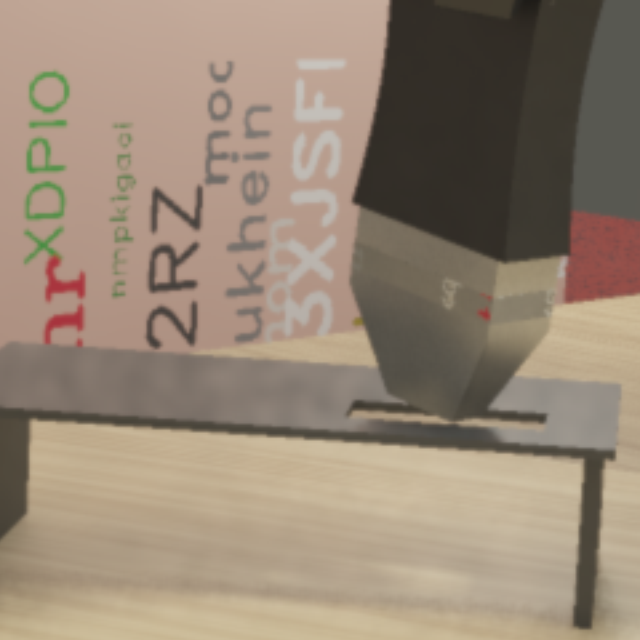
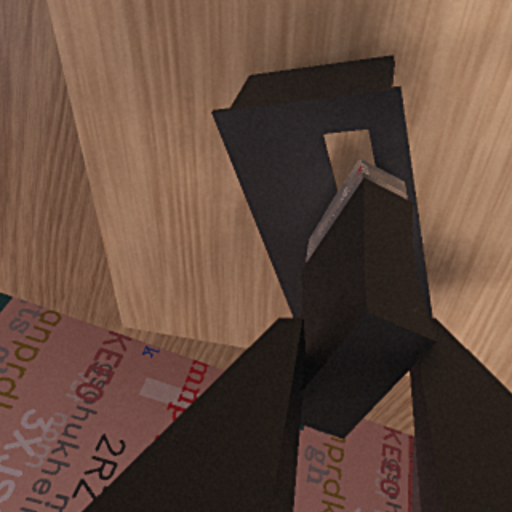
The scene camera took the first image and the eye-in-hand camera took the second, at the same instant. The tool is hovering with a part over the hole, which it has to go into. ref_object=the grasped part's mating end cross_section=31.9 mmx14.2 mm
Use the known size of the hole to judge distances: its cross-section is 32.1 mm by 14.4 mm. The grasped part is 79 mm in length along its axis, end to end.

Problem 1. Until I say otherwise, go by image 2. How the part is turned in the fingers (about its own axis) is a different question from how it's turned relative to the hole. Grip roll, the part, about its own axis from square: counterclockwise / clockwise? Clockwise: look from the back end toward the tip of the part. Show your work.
Across its tip, its midline runs from (346, 178) to (364, 188)
Square in the fingers, that would run from (344, 183) to (365, 183)
So it's rolled about 30° clockwise
Answer: clockwise

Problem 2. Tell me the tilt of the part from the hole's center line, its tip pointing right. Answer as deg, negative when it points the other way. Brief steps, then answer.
Tip at (355, 183)
50 mm back along its center line: (354, 285)
If it were straight, that would be at (335, 301)
The difference has a component of 15.9 px right
At about 4.06 px/mm, that's 15.9 / 4.06 = 3.9 mm
Its back end leans asin(3.9 / 50) = 4° that way, so its tip points left
Answer: -4

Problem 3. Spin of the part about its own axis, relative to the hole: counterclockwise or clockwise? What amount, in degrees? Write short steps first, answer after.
Across its tip, its midline runs from (346, 178) to (364, 188)
Matched to the hole, that would run from (345, 185) to (365, 181)
So it's rolled about 40° clockwise
Answer: clockwise, 40°

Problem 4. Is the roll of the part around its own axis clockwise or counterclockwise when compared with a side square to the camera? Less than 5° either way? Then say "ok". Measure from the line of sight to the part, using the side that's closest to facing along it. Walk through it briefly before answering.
Across its tip, its midline runs from (346, 178) to (364, 188)
Square to the camera, that would run from (344, 183) to (365, 183)
So it's rolled about 30° clockwise
Answer: clockwise

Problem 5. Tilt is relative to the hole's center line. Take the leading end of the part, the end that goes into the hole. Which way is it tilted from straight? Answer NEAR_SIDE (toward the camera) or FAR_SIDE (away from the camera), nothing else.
FAR_SIDE

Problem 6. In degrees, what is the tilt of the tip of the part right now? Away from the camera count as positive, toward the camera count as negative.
+7°

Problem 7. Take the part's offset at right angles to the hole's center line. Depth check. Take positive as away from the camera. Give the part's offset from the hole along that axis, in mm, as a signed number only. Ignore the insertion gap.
+2.3
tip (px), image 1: (433, 405)
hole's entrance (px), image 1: (447, 415)
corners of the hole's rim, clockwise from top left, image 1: (354, 399), (547, 413), (544, 430), (344, 416)
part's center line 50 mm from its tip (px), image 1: (477, 107)
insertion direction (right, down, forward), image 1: [-0.06, 0.99, 0.15]
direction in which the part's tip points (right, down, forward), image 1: [-0.15, 0.95, 0.26]
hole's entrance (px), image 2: (354, 175)
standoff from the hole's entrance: 1.3 mm
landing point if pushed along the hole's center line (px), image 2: (355, 181)
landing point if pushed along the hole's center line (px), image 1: (433, 413)

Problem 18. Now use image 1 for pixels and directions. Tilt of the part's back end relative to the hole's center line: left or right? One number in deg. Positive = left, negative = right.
-5

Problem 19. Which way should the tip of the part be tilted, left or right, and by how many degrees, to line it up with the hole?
Right, 5 degrees

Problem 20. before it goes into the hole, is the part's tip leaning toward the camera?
no

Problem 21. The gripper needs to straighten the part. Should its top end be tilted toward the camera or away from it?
away
